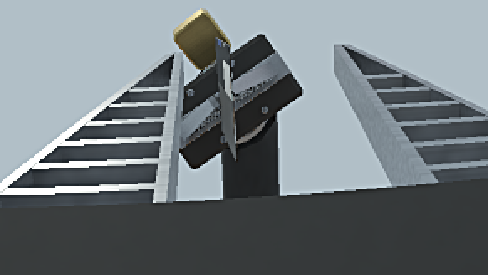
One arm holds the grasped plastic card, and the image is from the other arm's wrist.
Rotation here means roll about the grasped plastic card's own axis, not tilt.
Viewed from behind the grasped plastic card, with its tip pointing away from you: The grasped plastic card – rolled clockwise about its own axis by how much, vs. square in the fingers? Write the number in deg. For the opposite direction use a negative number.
-31
